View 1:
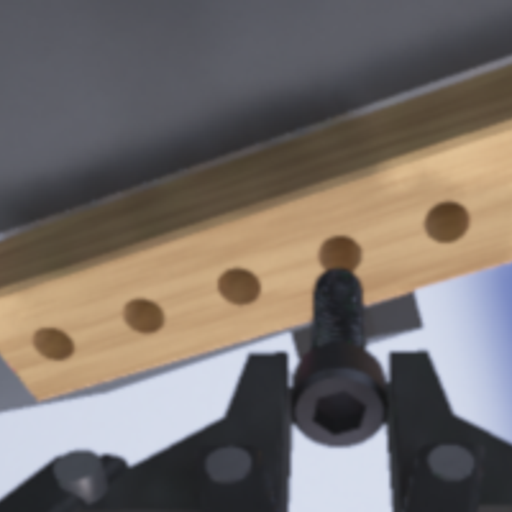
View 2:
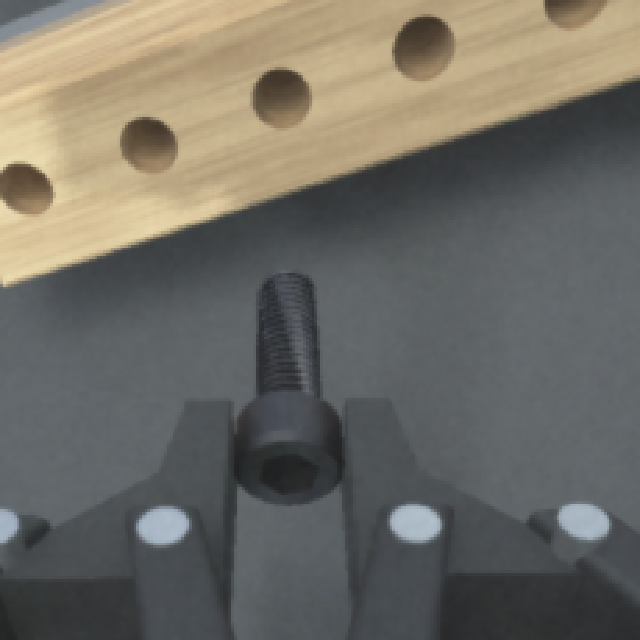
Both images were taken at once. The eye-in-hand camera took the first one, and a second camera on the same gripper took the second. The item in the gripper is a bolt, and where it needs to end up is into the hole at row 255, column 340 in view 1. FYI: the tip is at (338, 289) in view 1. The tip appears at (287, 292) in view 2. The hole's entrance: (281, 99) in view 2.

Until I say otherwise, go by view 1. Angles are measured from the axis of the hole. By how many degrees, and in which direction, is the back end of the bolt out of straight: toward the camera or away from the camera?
5°, toward the camera

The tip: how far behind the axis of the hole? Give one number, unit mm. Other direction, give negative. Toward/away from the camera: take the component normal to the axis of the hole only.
-13

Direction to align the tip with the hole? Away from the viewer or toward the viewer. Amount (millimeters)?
13 mm away
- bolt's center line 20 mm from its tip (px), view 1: (338, 359)
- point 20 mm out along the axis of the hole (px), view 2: (281, 160)
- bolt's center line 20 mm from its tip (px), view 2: (288, 397)
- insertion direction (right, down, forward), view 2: [-0.02, -0.72, 0.69]
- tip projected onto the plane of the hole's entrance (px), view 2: (286, 182)
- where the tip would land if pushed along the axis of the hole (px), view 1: (336, 194)
